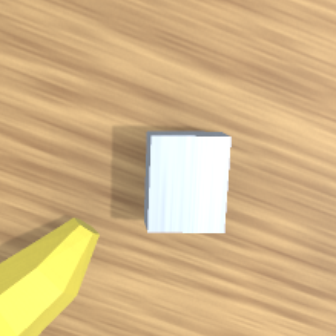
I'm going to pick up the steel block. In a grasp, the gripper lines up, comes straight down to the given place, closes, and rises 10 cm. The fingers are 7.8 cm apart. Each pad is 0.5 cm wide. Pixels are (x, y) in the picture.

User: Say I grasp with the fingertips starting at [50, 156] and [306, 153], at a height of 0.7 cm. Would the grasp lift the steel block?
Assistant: Yes.
